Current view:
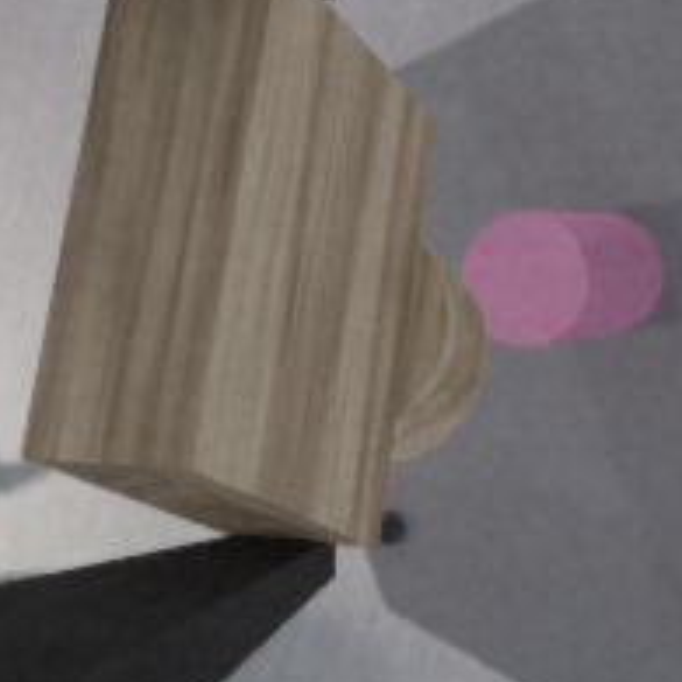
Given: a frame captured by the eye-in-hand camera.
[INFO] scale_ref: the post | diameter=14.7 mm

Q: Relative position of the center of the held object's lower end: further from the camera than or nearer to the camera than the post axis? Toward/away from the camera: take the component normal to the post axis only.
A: Further
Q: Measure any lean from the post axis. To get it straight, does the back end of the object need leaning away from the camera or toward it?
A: Away from the camera
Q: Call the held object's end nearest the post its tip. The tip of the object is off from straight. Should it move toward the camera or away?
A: toward
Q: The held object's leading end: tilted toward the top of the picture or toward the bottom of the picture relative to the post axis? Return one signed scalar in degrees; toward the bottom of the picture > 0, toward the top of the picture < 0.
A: 18
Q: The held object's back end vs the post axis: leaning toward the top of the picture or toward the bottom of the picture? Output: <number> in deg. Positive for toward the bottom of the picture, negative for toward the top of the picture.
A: -18
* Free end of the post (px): (523, 279)
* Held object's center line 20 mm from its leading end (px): (296, 297)
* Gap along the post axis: 28.5 mm
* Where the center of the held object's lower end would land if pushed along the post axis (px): (496, 339)
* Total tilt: 19 degrees
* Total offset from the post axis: 7.4 mm
